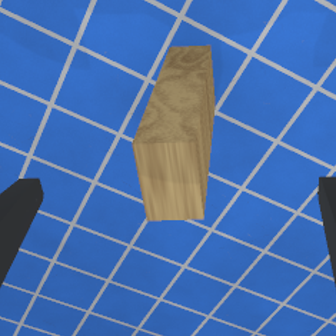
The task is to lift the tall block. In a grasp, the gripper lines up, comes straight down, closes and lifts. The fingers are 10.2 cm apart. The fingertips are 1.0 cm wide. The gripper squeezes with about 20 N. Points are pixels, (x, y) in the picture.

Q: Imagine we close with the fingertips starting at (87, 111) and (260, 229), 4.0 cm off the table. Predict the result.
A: A finger catches its edge, and pushes it aside.
